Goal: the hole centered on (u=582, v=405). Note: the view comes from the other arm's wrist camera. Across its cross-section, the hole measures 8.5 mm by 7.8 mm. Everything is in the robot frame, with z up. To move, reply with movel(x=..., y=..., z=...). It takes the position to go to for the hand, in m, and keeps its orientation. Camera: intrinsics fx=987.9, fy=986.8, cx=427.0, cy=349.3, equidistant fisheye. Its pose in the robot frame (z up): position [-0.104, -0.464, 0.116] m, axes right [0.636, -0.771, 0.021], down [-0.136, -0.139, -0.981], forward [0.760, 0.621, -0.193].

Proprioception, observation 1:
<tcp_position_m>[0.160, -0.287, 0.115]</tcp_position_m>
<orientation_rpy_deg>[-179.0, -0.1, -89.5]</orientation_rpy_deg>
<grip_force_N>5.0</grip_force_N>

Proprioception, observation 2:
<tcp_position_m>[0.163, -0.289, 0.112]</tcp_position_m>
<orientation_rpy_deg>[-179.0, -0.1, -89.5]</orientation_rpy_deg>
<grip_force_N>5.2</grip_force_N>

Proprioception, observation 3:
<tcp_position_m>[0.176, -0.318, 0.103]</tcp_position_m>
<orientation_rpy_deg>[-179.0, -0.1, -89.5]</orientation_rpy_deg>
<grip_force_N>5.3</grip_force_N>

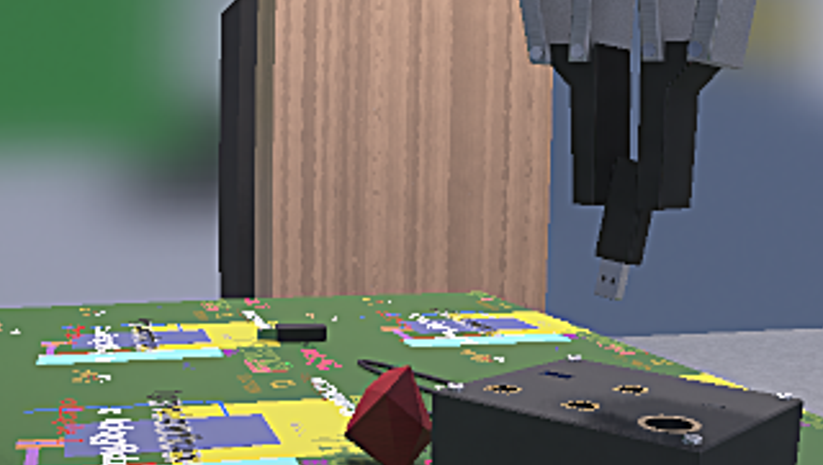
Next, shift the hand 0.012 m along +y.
movel(x=0.176, y=-0.306, z=0.103)
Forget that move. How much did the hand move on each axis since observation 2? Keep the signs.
[0.013, -0.029, -0.009]
